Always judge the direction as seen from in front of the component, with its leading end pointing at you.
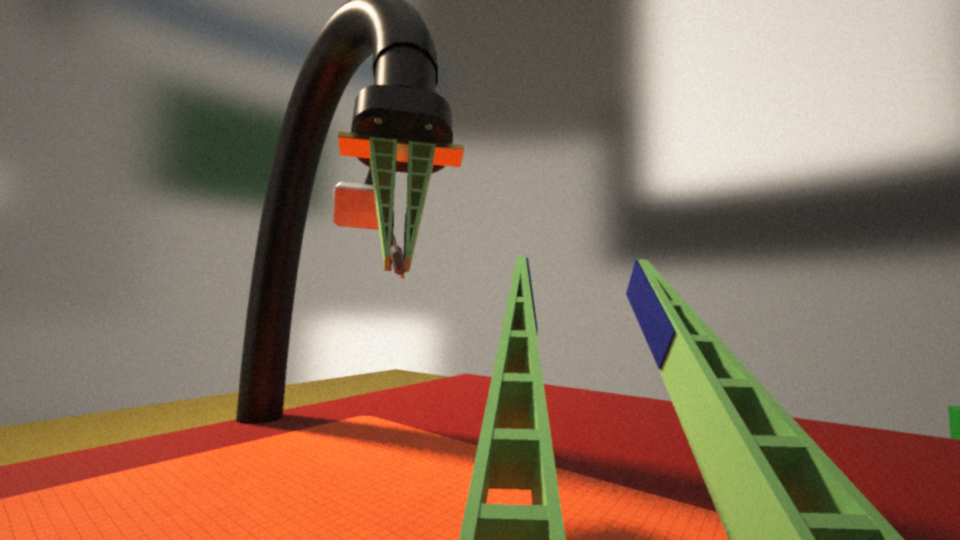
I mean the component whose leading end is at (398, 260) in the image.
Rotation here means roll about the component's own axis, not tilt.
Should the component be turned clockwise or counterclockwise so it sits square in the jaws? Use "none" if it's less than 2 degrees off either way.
Clockwise
